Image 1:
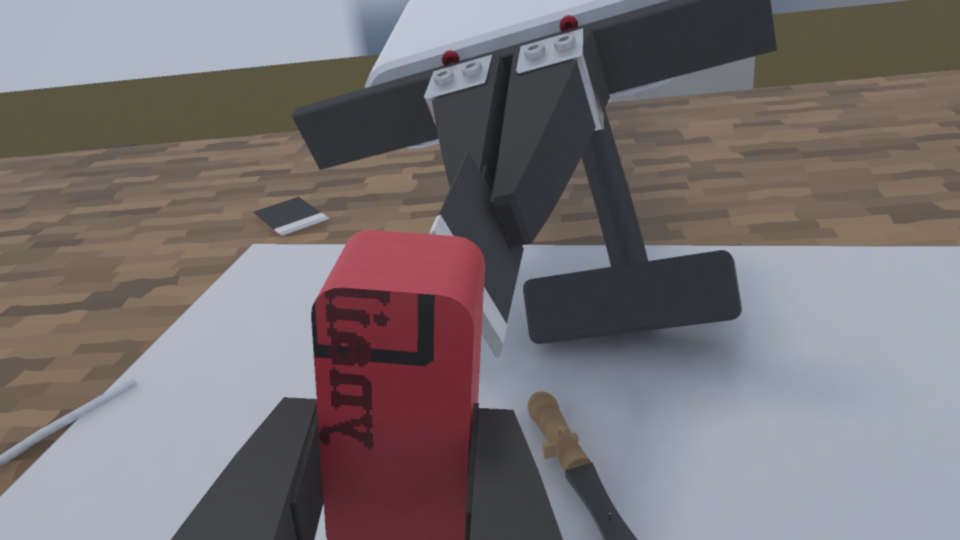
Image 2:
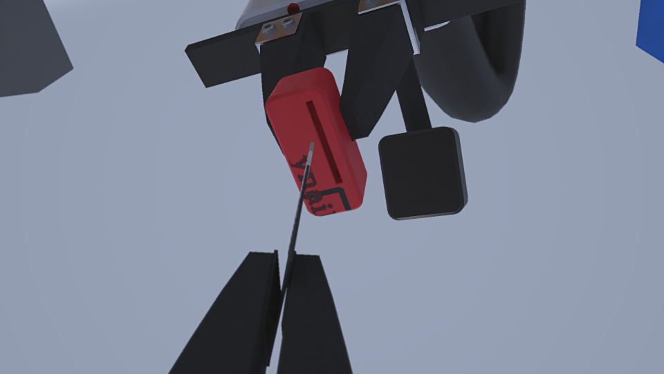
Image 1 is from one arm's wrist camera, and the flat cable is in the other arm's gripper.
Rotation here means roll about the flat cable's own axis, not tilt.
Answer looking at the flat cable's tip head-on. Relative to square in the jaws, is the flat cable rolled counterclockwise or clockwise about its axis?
counterclockwise
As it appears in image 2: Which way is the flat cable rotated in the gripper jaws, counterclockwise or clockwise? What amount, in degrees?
clockwise, 11 deg
